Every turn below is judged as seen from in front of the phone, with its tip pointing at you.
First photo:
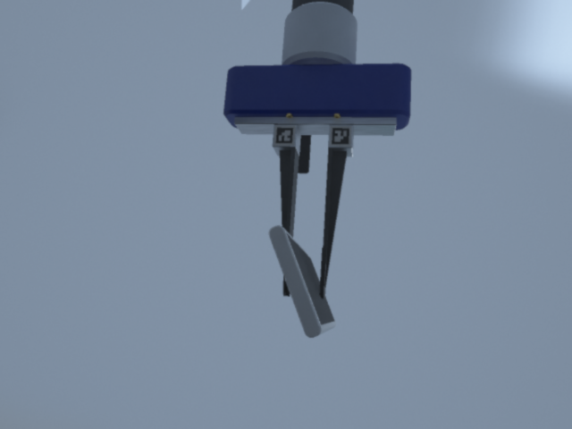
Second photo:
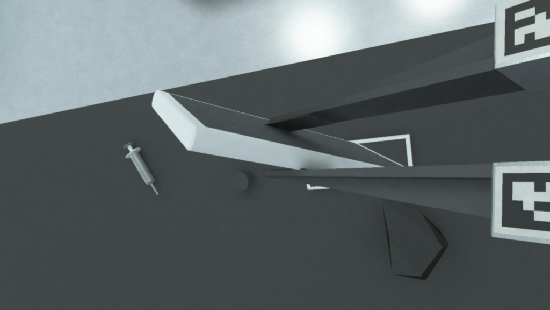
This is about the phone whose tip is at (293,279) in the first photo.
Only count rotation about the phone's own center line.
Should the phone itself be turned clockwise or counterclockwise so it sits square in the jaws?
Clockwise
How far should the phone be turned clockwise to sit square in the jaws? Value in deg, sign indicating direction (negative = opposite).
24
